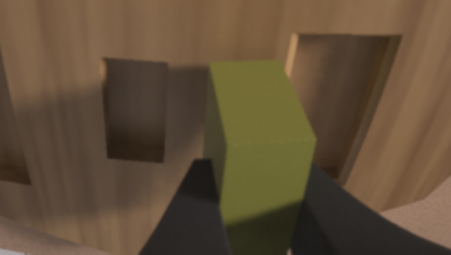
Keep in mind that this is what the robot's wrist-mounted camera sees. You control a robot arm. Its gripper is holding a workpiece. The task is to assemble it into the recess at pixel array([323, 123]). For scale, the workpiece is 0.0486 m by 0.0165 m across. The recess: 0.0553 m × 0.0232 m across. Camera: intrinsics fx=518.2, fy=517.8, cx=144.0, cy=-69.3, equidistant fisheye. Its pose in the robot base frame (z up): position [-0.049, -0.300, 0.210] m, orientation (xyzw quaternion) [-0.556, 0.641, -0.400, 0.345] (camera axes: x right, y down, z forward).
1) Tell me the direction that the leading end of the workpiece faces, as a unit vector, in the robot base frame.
[0.97, -0.14, -0.18]
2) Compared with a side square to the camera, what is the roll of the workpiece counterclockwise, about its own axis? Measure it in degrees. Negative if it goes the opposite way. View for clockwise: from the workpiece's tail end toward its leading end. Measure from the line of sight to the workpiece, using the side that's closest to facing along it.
-15
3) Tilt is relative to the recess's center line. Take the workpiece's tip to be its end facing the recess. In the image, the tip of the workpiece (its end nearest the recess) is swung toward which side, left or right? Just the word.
left
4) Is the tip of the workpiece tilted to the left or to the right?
The tip is tilted to the left.
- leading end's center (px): (236,143)
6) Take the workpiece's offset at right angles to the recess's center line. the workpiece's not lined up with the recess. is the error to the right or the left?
to the left
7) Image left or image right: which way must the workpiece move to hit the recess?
Image right
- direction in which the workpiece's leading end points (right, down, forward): [0.00, -0.28, 0.96]
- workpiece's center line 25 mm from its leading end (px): (253,215)
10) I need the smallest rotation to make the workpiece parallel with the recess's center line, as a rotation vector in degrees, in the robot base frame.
[-2, -10, -6]
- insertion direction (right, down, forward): [0.11, -0.44, 0.89]
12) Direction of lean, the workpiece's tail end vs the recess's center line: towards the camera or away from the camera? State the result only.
towards
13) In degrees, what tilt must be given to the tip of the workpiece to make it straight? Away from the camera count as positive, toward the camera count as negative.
-8°
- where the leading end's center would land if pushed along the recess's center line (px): (235,124)
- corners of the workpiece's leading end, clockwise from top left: (209,61), (280,59), (257,206), (197,210)
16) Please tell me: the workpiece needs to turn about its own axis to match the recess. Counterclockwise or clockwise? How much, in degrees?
clockwise, 1°
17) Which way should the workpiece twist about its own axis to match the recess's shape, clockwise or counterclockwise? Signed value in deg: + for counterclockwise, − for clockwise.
-1
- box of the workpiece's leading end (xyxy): [197, 59, 280, 210]
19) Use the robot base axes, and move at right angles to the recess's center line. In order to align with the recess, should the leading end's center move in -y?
yes
